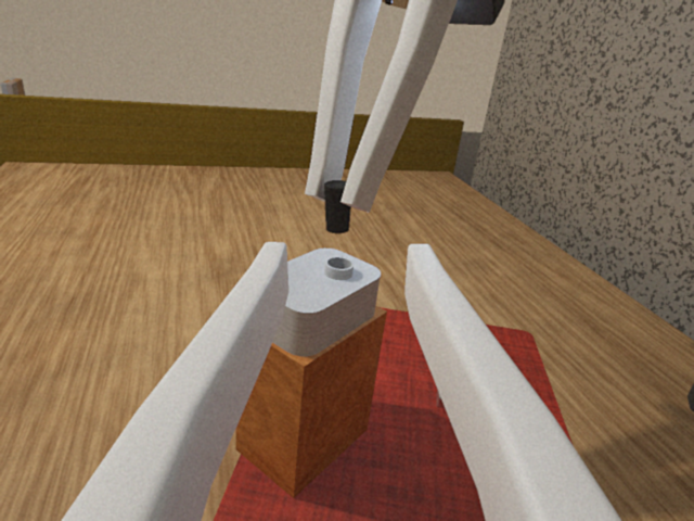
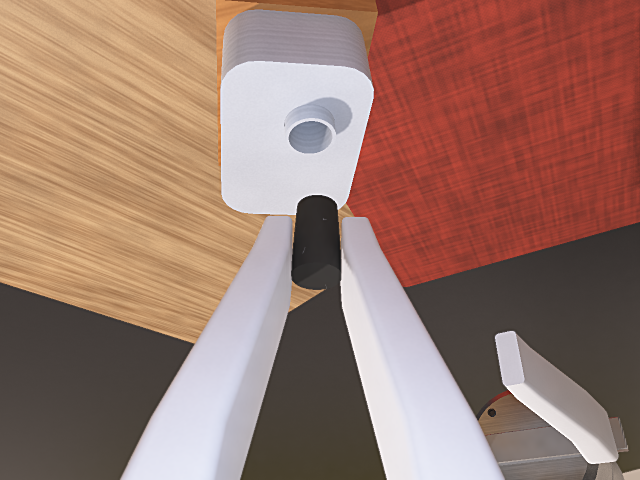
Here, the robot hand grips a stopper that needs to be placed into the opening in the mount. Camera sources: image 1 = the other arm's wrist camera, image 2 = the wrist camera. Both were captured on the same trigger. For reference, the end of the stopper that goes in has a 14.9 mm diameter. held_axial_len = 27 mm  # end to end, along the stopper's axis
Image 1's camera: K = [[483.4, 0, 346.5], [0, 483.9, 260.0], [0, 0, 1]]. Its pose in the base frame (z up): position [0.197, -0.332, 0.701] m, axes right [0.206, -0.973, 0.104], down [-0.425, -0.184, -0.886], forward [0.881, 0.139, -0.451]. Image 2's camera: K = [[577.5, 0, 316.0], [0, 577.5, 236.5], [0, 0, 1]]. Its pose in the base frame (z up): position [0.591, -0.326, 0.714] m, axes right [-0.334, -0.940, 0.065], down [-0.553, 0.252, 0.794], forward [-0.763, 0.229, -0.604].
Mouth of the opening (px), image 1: (339, 263)
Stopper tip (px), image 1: (337, 229)
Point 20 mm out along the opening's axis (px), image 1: (342, 233)
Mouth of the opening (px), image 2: (310, 137)
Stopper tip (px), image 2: (317, 207)
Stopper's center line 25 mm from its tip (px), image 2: (316, 271)
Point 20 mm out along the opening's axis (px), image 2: (314, 180)
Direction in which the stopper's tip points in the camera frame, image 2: [0.01, -0.81, 0.58]
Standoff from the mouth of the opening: 25 mm
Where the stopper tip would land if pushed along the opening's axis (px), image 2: (312, 153)
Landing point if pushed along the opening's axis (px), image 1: (333, 267)

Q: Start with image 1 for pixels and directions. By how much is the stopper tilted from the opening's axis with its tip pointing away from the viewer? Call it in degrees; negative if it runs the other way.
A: -1

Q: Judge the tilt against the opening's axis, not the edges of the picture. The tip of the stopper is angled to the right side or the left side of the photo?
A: It is angled to the right side.

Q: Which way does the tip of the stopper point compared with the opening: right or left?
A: Right

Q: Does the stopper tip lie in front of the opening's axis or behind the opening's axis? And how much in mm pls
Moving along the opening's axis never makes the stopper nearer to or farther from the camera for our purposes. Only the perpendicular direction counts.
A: In front, 7 mm

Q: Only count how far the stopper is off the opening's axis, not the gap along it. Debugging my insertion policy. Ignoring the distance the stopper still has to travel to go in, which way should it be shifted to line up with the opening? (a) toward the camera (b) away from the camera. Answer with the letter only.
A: b

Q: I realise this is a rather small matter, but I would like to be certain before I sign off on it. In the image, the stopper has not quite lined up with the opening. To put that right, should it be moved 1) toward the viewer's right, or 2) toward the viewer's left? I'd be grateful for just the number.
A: 1

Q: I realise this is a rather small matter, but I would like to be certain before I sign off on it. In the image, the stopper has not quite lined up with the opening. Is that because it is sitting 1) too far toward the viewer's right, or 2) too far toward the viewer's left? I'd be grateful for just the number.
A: 2

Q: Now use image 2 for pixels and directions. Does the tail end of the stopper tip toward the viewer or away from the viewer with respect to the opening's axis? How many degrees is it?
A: Away, 1 degree
